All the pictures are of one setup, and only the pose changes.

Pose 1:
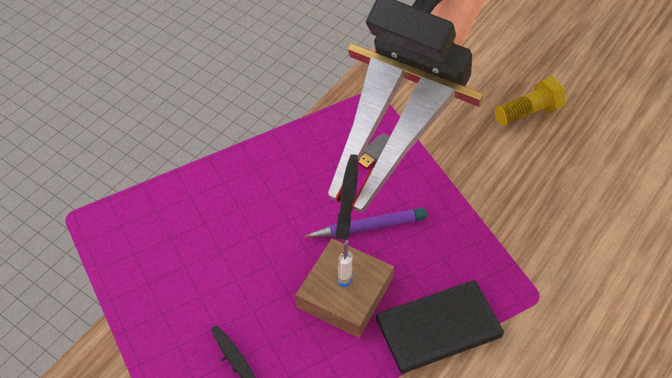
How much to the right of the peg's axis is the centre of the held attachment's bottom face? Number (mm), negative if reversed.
-3
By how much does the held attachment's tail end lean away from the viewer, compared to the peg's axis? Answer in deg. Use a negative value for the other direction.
10
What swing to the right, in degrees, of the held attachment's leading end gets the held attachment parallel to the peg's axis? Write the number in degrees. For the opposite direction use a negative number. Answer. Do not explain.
5
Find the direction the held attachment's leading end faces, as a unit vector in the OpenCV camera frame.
[-0.10, 0.72, 0.69]
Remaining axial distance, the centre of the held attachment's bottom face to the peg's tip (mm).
13 mm

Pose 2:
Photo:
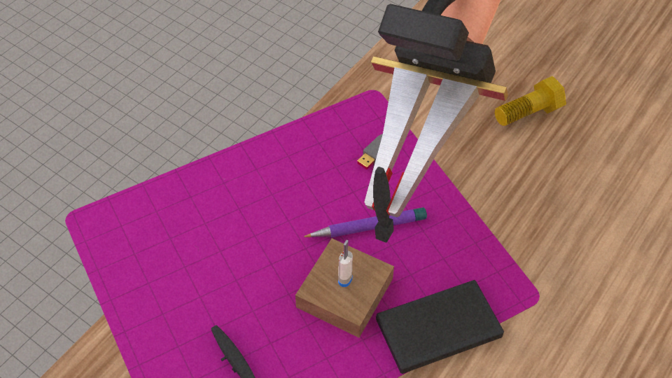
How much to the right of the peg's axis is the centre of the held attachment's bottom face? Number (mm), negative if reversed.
29
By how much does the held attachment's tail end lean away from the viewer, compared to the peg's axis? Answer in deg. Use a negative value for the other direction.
2
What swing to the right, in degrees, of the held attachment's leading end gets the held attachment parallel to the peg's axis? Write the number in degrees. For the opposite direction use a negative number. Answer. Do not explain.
-5
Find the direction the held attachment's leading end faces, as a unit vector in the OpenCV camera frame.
[0.09, 0.63, 0.77]
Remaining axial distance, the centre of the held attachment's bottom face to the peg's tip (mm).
1 mm

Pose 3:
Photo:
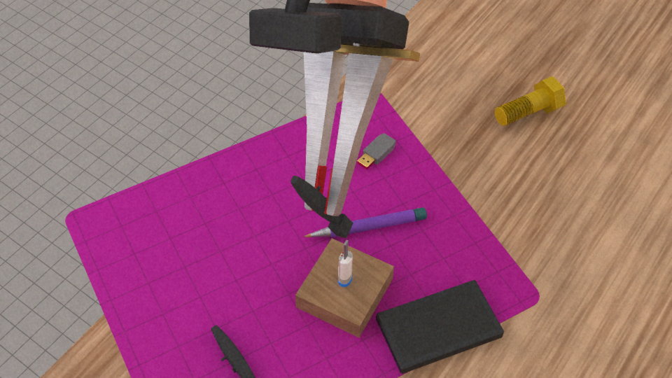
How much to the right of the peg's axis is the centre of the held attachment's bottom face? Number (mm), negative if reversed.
-1
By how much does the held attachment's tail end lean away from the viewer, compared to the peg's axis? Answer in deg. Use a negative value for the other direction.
-5
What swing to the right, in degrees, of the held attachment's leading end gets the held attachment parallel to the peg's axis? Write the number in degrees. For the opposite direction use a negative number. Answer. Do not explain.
-27
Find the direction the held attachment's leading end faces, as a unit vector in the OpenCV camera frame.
[0.45, 0.48, 0.75]
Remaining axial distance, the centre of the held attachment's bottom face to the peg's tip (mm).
21 mm

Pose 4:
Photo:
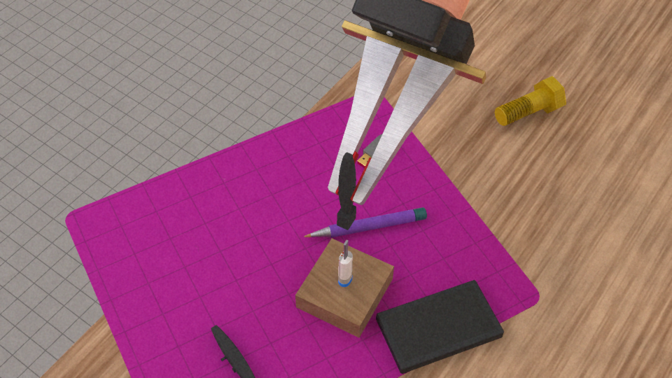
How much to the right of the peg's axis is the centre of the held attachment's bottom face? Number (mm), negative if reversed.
0
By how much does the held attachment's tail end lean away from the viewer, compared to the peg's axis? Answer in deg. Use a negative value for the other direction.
0
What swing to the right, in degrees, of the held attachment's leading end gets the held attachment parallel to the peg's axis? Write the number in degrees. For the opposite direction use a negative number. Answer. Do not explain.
0
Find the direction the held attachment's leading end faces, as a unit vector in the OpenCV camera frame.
[0.00, 0.60, 0.80]
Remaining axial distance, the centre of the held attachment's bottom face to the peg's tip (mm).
29 mm

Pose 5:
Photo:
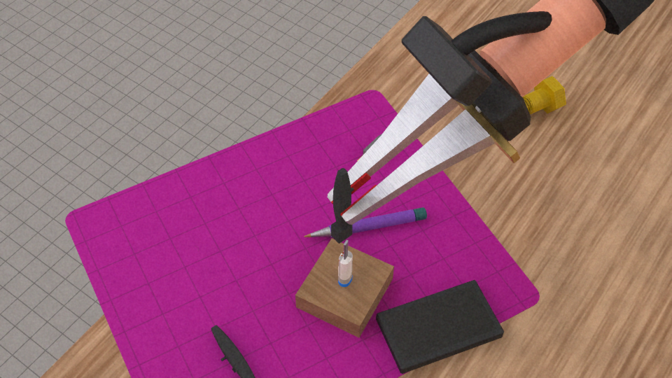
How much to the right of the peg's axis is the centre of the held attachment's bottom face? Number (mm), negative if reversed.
-3
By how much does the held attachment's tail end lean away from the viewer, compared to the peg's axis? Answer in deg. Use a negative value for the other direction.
0
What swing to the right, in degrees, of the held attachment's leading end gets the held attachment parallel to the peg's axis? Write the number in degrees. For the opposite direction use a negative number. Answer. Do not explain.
0
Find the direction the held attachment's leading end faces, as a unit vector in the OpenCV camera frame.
[0.00, 0.60, 0.80]
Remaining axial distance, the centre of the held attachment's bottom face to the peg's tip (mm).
19 mm

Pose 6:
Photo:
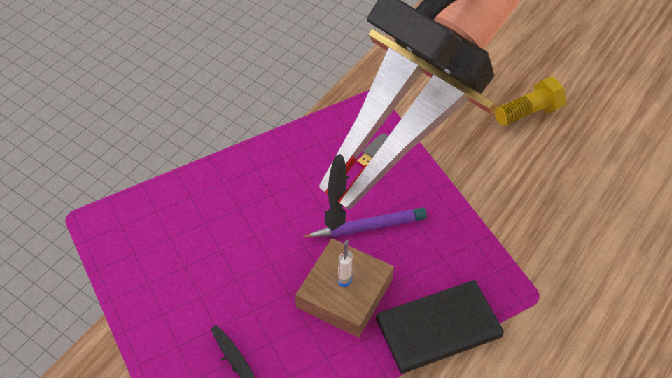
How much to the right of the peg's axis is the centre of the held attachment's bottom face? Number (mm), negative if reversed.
-9
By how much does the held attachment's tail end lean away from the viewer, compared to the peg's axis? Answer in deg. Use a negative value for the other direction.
1
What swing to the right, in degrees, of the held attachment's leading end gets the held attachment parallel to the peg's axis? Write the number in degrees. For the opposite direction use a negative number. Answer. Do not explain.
2
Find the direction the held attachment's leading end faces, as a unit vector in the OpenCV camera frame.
[-0.04, 0.61, 0.79]
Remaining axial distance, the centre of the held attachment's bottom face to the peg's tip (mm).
19 mm

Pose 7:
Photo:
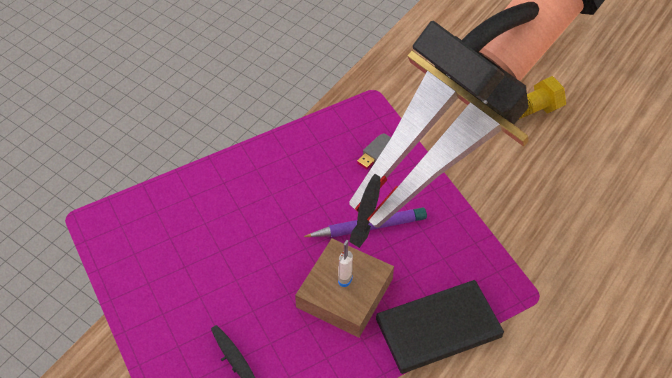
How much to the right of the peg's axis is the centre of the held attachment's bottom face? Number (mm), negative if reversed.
10
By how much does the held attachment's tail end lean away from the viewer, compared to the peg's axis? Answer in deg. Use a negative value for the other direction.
1
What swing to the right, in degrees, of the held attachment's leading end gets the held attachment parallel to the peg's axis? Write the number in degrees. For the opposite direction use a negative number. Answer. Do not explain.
8
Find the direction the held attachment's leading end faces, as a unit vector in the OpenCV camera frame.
[-0.13, 0.61, 0.78]
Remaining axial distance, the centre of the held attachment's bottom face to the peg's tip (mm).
1 mm

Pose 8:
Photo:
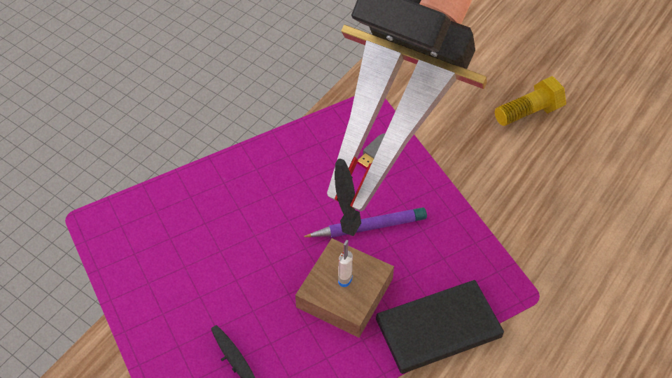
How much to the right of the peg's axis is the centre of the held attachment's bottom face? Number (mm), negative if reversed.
4
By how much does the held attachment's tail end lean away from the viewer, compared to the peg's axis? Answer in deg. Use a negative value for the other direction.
0
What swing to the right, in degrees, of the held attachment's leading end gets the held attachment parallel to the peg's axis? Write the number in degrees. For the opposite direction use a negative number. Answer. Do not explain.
-7
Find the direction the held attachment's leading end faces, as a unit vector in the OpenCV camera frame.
[0.12, 0.60, 0.79]
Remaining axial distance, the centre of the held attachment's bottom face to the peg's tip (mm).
30 mm
